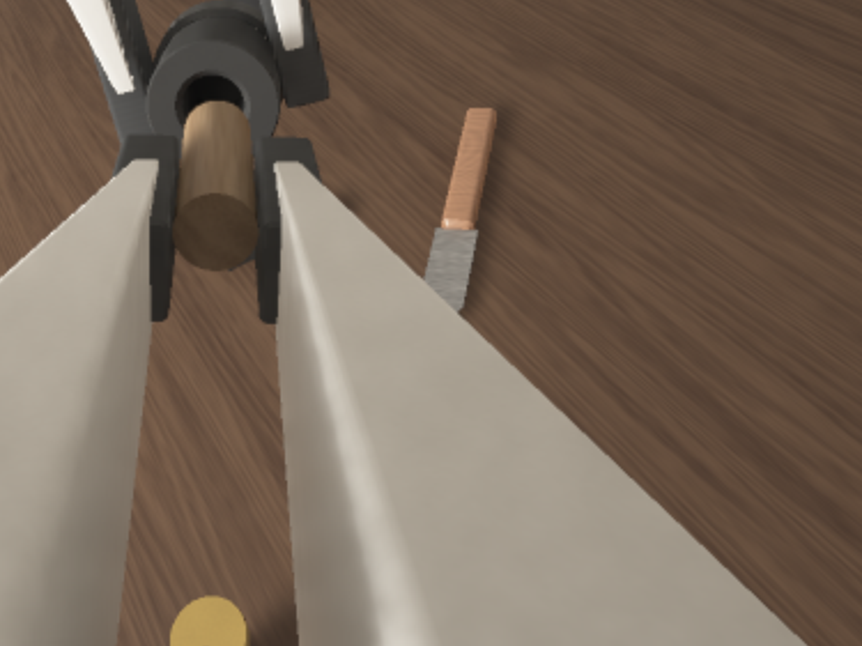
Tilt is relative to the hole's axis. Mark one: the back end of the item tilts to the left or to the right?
right

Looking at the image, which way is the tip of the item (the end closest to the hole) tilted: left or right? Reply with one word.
left

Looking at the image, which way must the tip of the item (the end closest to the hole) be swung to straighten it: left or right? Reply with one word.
right

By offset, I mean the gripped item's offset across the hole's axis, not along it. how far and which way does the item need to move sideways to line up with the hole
2 mm left

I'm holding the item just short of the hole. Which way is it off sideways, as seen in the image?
Right.
